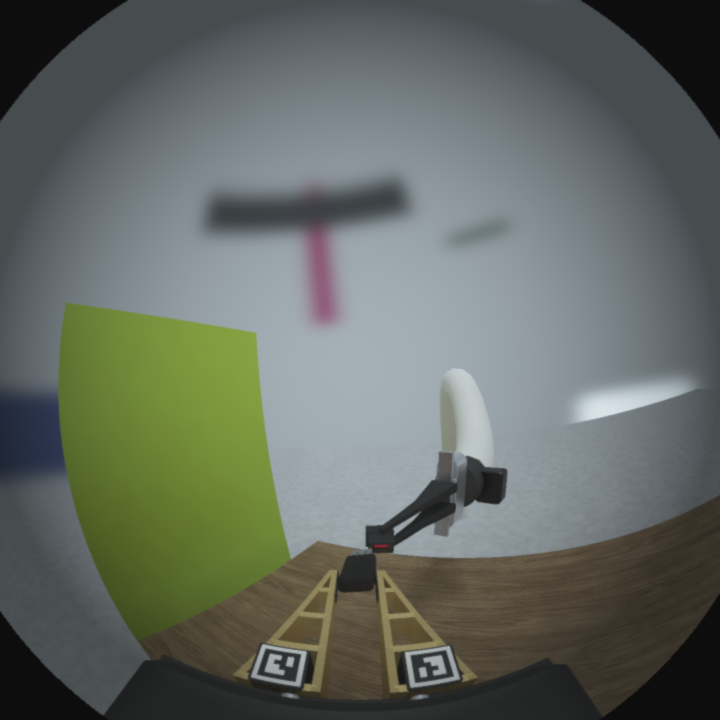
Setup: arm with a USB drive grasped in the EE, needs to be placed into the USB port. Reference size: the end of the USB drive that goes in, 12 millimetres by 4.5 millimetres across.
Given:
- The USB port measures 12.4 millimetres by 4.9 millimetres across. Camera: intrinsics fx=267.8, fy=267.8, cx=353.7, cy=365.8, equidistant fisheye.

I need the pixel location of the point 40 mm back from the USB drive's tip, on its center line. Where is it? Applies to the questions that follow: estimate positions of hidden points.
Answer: (356, 580)
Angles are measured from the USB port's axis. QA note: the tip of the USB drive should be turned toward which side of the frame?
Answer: Left
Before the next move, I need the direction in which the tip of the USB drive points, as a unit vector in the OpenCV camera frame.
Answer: [0.11, 0.29, 0.95]
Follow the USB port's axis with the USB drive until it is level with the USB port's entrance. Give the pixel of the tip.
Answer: (362, 541)
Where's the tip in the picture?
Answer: (362, 552)
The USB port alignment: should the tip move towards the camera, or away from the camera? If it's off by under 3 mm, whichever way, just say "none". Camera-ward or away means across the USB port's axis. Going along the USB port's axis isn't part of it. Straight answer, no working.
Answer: away
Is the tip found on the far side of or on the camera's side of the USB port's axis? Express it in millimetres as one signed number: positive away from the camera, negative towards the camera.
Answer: -7.1
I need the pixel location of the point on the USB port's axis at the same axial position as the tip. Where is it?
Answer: (383, 559)
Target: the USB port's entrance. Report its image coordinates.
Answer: (381, 547)
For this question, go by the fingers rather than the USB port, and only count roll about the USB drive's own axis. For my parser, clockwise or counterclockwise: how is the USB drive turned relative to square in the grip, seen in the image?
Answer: counterclockwise
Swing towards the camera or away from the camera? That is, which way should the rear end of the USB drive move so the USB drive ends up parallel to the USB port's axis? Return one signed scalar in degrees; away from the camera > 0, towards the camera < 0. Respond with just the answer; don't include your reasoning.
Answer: 9.0
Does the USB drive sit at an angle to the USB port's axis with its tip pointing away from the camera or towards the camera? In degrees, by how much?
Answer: away, 9.0 degrees
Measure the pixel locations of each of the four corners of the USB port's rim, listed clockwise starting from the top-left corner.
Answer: (372, 545), (390, 544), (390, 550), (372, 550)
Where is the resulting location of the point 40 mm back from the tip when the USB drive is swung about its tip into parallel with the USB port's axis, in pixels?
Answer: (363, 589)
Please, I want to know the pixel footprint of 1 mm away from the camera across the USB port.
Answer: 1.2
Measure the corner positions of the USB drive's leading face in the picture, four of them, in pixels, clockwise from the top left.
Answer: (352, 550), (371, 548), (372, 554), (353, 556)
